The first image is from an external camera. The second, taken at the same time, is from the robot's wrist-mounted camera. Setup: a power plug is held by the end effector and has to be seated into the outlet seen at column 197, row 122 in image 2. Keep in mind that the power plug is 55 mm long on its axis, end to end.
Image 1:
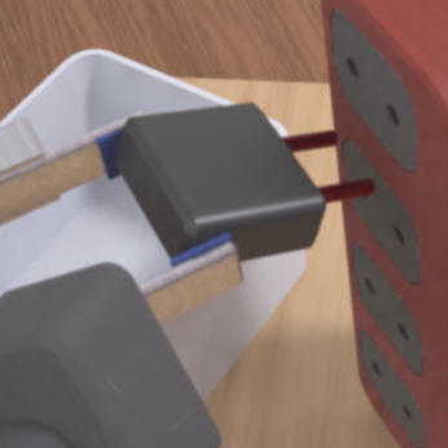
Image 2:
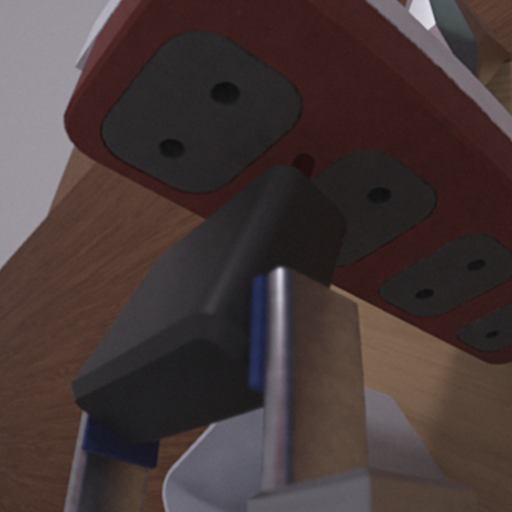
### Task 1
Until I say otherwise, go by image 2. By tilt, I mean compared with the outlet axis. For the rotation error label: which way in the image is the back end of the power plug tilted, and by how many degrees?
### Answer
Left, 17°

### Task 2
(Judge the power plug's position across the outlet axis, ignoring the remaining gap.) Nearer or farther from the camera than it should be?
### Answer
farther

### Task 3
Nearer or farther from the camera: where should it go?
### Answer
nearer

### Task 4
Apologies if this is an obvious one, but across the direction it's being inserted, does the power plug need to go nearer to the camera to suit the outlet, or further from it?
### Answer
nearer

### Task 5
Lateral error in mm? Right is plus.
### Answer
16 mm

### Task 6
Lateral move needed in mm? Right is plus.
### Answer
-16 mm

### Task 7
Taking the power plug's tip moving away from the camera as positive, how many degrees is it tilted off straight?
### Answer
12°

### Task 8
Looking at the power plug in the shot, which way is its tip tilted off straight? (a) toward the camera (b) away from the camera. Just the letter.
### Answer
b

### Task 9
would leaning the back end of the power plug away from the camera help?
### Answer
yes
